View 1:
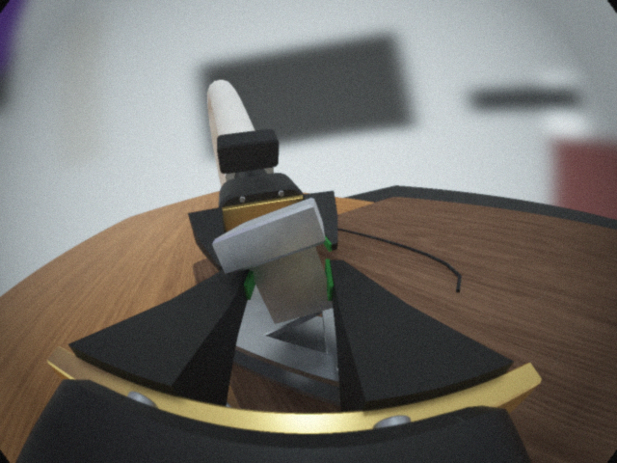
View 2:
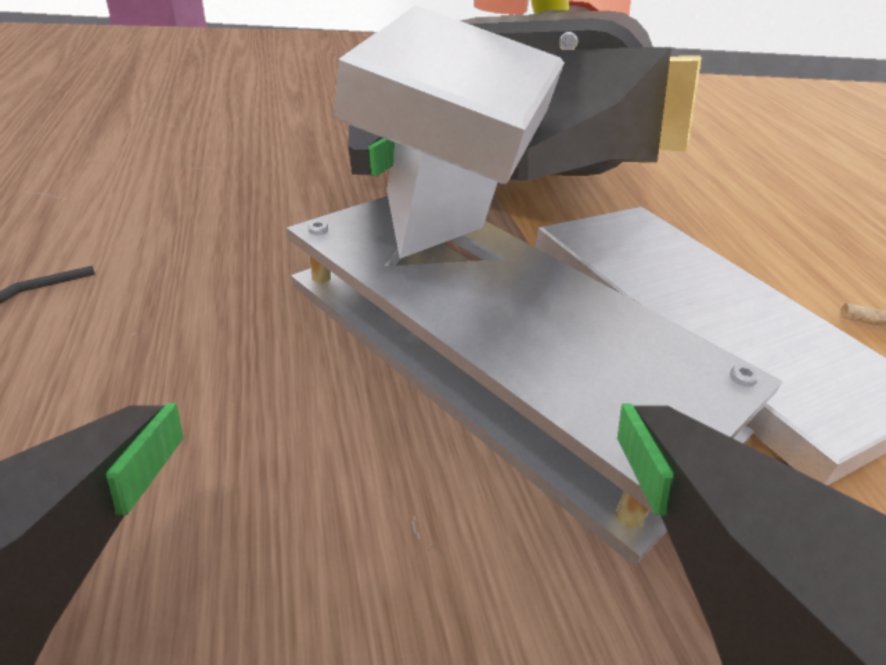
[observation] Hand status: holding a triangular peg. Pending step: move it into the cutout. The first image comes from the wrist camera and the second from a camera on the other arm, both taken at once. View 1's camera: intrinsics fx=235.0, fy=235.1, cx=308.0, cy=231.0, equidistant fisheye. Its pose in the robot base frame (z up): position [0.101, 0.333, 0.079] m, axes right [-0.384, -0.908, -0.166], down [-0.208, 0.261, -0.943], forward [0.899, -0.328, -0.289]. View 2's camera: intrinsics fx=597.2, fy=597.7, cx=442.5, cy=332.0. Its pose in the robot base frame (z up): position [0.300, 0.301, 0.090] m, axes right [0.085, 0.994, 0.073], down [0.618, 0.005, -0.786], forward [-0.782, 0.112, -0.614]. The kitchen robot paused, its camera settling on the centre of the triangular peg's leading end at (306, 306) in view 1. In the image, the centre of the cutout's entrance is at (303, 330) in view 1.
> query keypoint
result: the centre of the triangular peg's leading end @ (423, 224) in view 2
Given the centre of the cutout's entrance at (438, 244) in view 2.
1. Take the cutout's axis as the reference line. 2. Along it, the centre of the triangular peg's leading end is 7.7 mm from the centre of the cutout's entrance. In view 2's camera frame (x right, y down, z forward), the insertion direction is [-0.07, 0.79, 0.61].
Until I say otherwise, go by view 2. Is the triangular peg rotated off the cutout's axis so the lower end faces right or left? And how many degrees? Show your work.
Lower end at (423, 224)
30 mm back along its center line: (452, 101)
If it were straight, that would be at (431, 89)
The difference has a component of 21.5 px right
At about 5.07 px/mm, that's 21.5 / 5.07 = 4.2 mm
Its upper end leans asin(4.2 / 30) = 8° that way, so its lower end points left
So: Left, 8 degrees
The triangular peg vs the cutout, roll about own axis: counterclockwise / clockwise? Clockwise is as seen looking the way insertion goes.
Counterclockwise
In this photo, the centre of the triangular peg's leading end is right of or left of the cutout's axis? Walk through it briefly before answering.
Lower end at (423, 224), cutout at (438, 244)
Gap along the axis ≈ 7.7 mm
Pushed straight in, it lands at (421, 253)
Its miss has a component of 15.9 px left
Scale that way ≈ 4.14 px/mm
Offset = 15.9 / 4.14 = 3.8 mm
So: Left
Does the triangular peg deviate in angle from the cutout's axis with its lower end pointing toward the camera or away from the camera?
Away
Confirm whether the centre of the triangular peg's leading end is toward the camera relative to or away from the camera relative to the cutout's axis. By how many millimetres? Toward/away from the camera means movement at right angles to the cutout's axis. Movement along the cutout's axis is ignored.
Toward, 4.6 mm
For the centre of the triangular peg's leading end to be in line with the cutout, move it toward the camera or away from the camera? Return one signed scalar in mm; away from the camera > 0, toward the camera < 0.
4.6
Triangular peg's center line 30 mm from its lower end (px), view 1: (278, 237)
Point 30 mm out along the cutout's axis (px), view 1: (288, 263)
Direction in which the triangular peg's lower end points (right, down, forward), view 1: [0.34, 0.92, 0.18]
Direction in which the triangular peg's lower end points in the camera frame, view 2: [-0.21, 0.67, 0.71]
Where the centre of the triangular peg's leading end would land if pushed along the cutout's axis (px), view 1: (309, 321)
